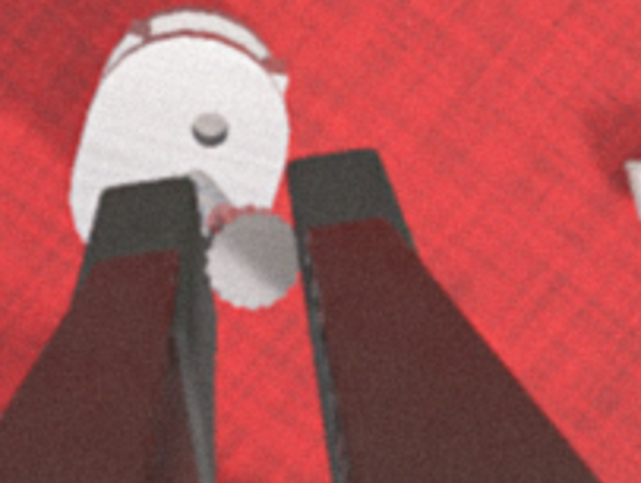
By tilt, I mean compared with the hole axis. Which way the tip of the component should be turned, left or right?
It should be turned to the right.
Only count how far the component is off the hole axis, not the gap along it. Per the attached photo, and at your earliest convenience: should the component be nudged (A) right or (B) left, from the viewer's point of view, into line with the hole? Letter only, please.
A
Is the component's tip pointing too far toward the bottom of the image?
Yes
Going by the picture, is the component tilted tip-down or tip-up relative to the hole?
tip-down
